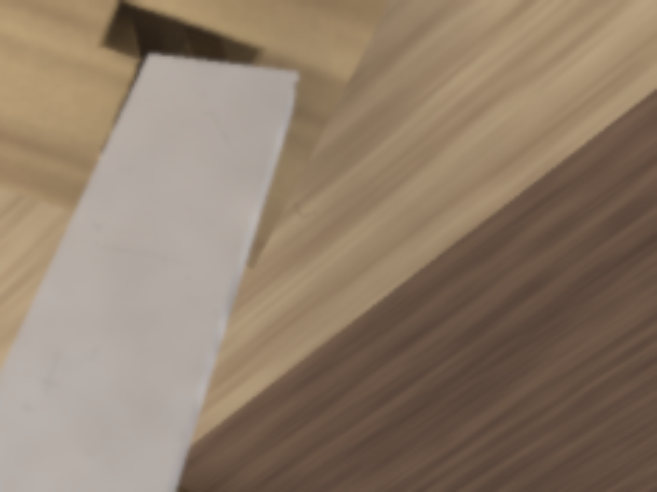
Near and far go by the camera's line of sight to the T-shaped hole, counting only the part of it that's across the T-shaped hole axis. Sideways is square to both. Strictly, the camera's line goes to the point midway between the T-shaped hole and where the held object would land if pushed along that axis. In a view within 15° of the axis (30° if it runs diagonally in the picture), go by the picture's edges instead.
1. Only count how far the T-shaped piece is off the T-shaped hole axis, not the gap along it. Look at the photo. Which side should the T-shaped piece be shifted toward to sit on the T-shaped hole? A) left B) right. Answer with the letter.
A
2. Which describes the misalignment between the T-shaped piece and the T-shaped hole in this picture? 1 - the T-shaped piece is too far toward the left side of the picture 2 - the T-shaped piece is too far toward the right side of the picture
2
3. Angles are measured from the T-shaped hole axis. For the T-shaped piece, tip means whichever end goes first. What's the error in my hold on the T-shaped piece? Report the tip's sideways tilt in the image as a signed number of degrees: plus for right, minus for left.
17°
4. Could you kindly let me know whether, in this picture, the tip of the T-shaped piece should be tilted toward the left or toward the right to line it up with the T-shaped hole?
The tip should be tilted toward the left.
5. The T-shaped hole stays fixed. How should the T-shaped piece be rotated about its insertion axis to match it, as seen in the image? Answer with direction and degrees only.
clockwise 18 degrees
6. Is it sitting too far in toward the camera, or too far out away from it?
Too far out away from it
